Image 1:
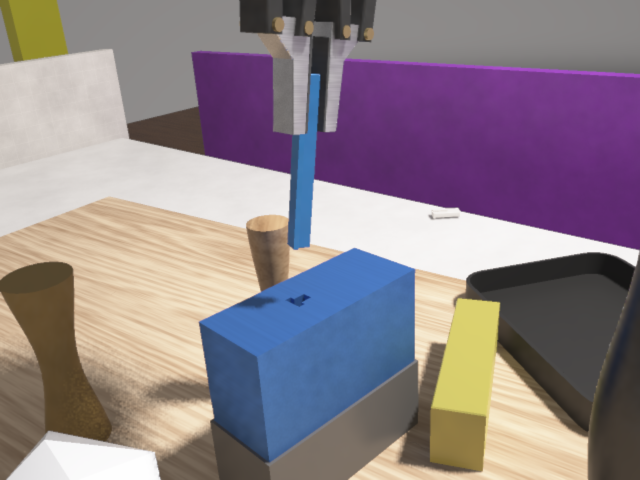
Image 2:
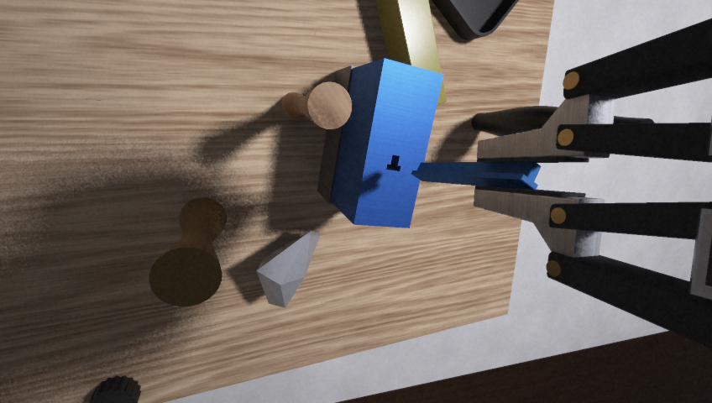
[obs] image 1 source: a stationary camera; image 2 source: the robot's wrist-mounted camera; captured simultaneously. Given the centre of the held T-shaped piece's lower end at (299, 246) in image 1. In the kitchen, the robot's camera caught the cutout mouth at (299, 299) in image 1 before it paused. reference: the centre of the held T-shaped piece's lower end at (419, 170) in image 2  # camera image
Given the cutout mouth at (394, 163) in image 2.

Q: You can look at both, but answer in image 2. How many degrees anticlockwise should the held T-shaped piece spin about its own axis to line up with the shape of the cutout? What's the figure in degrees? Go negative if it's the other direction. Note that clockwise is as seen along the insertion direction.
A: 22

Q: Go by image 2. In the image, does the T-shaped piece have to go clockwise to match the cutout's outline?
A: No.

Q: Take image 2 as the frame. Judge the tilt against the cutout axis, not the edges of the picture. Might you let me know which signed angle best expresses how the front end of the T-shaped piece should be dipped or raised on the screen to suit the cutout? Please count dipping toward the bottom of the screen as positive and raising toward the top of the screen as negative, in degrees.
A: -9°

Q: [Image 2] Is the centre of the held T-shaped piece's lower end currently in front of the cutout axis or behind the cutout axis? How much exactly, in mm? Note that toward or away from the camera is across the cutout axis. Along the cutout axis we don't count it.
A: behind, 2.1 mm

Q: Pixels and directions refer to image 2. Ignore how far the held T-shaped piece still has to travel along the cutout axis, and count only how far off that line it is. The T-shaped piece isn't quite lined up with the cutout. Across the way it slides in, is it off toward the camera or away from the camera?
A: away

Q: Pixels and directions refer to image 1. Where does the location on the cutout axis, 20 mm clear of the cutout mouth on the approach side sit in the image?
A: (296, 258)

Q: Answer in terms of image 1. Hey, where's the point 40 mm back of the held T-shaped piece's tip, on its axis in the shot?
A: (304, 151)

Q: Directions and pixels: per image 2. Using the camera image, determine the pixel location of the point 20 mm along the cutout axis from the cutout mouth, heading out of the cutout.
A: (410, 168)

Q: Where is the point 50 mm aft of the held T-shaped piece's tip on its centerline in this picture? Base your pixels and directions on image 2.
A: (489, 173)

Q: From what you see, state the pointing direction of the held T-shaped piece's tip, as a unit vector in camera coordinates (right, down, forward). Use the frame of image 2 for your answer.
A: [-0.35, -0.10, 0.93]

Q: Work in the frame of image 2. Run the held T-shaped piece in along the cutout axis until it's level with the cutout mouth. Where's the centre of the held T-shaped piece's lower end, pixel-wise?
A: (397, 163)

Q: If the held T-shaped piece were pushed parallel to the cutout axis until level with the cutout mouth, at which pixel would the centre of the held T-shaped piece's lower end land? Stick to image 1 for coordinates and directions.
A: (303, 300)
